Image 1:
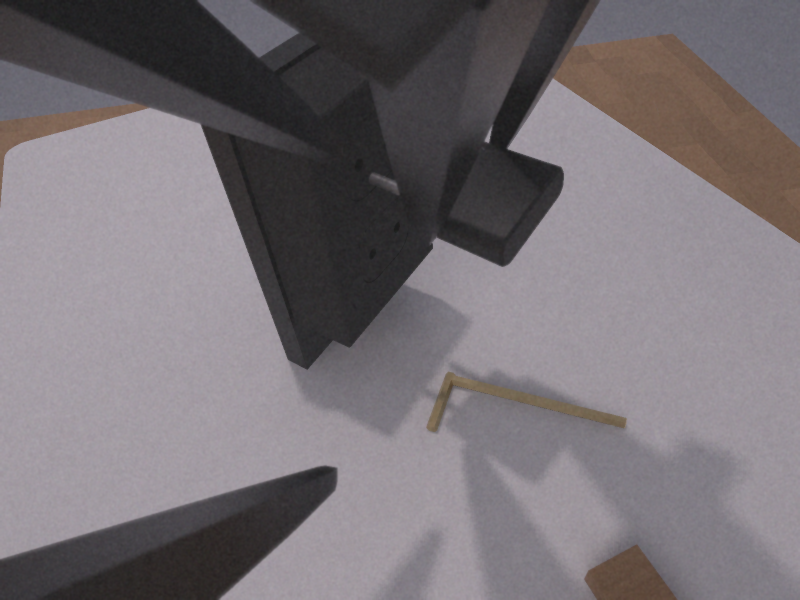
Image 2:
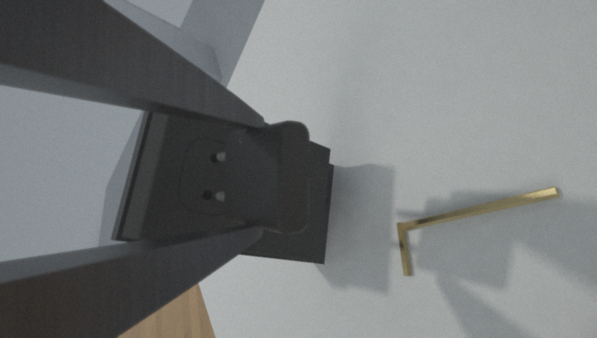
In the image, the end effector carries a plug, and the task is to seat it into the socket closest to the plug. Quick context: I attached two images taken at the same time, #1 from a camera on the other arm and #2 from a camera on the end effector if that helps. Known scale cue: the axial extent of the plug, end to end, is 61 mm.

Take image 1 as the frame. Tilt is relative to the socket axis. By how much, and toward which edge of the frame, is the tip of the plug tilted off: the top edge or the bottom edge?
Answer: 4° toward the top edge
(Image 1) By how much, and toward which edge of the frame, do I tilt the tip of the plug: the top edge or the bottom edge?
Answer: 4° toward the bottom edge
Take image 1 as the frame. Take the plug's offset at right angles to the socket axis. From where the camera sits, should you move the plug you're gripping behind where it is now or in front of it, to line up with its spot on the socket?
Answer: In front
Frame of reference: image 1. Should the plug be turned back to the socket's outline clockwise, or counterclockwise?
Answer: clockwise
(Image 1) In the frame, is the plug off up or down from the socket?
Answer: down
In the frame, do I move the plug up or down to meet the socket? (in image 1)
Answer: up
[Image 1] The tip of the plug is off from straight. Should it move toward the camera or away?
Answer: toward
